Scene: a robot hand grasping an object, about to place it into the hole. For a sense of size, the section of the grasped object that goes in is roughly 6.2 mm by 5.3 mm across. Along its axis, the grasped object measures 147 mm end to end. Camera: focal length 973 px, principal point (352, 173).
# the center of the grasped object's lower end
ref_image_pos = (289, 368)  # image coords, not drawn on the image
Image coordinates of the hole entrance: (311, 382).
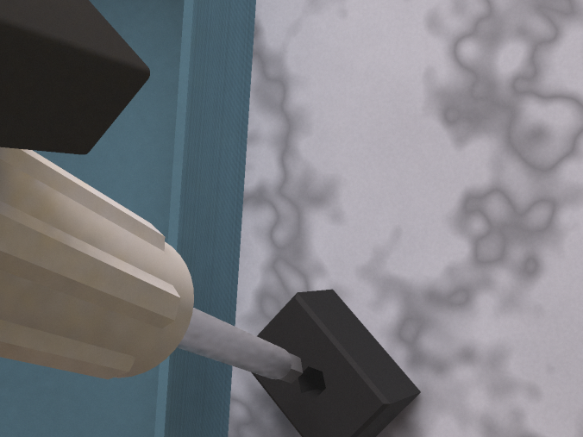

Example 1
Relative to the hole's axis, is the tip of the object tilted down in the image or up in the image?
down
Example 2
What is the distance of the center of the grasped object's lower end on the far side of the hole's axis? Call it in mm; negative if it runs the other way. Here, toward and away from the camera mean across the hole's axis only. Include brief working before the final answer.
Tip at (289, 368), hole at (311, 382)
Gap along the axis ≈ 10.7 mm
Pushed straight in, it lands at (313, 362)
Its miss has a component of 6.2 px closer to the camera
Scale that way ≈ 4.19 px/mm
Offset = 6.2 / 4.19 = 1.5 mm
Answer: -1.5
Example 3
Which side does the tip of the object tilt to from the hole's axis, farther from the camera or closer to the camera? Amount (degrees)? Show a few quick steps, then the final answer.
Tip at (289, 368)
50 mm back along its center line: (206, 335)
If it were straight, that would be at (137, 404)
The difference has a component of 72.7 px closer to the camera
At about 5.41 px/mm, that's 72.7 / 5.41 = 13.4 mm
Its rear end leans asin(13.4 / 50) = 16° that way, so its tip points farther from the camera
Answer: farther, 16 degrees
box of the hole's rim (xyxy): [298, 366, 325, 398]
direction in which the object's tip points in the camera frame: [0.20, 0.29, 0.94]
